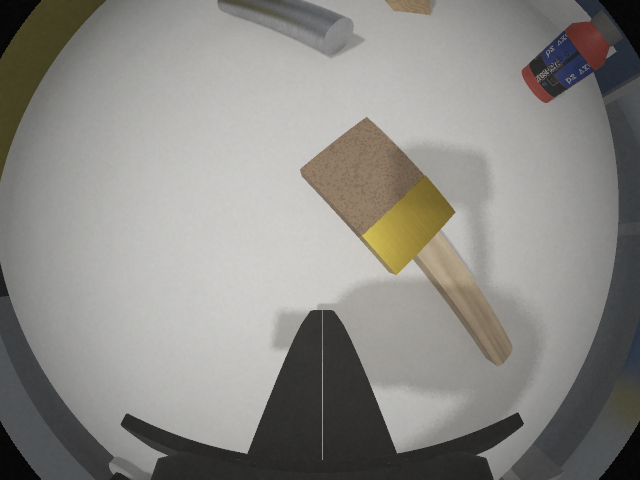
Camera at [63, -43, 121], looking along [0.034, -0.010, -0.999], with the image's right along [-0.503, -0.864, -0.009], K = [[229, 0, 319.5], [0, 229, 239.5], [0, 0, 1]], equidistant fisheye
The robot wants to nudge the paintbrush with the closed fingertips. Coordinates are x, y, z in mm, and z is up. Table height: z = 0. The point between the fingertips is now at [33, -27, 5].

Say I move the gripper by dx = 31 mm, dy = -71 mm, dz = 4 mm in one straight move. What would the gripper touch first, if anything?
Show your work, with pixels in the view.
Path of the gripper's tip: [322, 312] to [409, 192]
Height above the table: 5 mm to 9 mm
After 36 mm, a finger hits the paintbrush at [381, 257].
Answer: The paintbrush

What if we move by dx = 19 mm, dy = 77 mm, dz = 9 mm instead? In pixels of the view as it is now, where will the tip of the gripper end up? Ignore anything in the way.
[188, 345]

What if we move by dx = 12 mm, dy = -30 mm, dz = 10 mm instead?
[364, 264]
